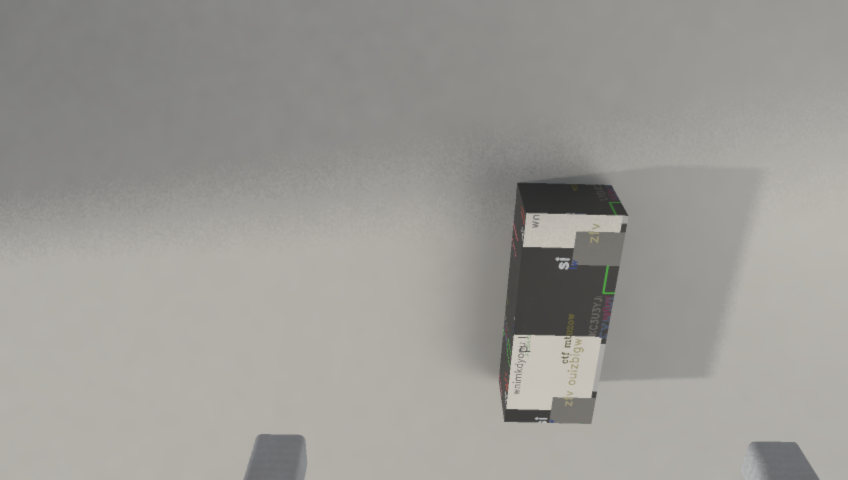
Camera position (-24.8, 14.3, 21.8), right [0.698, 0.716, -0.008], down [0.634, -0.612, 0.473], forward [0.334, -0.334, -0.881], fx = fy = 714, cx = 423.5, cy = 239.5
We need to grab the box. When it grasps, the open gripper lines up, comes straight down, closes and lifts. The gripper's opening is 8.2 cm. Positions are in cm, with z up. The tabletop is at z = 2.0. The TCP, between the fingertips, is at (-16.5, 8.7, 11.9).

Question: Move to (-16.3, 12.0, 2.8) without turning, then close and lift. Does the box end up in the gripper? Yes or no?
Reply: No
